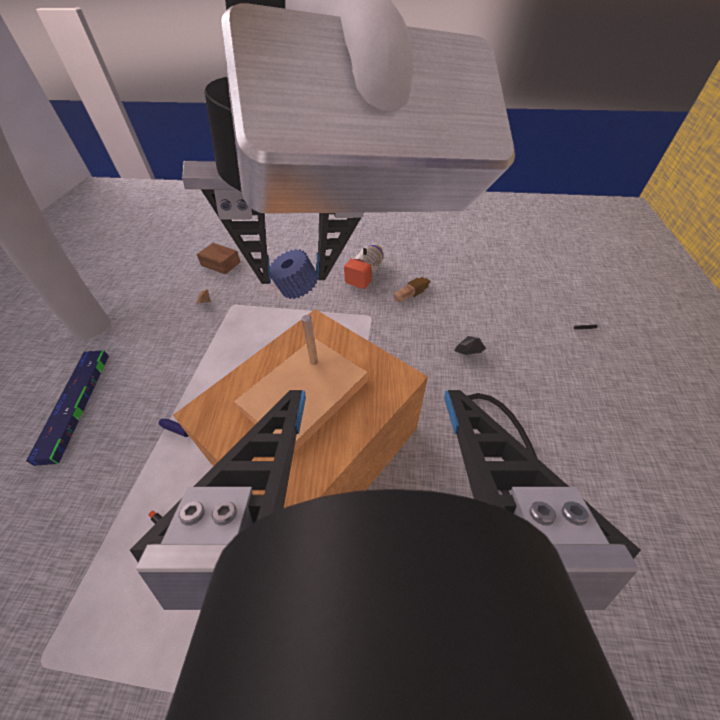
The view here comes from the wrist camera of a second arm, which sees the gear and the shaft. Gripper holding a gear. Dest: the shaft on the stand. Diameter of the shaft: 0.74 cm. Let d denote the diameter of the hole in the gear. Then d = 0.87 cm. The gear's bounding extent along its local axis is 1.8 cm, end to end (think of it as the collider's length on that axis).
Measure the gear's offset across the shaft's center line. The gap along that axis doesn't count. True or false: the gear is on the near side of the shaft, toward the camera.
True

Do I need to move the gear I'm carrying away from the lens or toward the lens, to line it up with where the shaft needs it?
I need to move it away from the lens.

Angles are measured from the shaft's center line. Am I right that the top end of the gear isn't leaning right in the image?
Yes

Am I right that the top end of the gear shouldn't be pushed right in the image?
No
